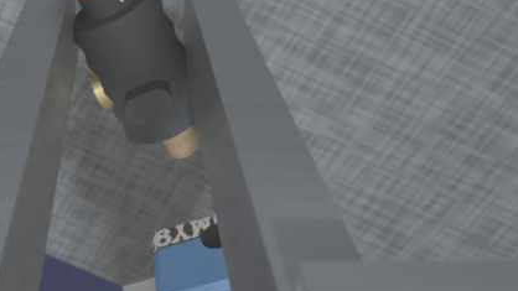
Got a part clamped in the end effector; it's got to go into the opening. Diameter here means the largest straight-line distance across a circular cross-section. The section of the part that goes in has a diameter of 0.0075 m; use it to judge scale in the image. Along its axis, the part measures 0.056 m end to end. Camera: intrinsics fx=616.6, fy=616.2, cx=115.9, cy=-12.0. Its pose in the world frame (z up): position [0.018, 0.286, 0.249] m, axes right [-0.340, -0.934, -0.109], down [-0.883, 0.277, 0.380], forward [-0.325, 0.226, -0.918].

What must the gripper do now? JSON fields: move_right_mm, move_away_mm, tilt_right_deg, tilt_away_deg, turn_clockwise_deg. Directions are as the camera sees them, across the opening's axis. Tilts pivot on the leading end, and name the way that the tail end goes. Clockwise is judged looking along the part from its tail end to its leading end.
{"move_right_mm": 0.1, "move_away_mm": -2.1, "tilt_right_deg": 6, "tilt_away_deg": -1, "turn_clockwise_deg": 0}
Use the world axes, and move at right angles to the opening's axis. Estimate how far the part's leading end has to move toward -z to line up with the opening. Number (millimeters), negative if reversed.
-2.0
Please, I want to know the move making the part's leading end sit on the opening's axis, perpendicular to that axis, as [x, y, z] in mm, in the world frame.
[0.0, -0.6, 2.0]
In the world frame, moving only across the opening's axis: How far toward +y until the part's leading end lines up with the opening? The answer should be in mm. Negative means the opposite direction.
-0.6
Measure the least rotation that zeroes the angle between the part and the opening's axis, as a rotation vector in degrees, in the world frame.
[0, 1, -6]
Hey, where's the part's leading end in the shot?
[183, 148]
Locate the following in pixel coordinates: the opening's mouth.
[217, 235]
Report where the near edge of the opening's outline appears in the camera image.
[221, 247]
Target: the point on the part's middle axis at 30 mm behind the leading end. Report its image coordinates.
[129, 42]
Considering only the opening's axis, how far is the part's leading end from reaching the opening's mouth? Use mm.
25.1 mm
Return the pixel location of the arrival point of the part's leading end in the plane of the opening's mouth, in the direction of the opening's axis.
[214, 230]
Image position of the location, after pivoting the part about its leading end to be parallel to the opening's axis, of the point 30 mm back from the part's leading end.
[142, 37]
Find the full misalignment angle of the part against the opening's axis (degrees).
6°
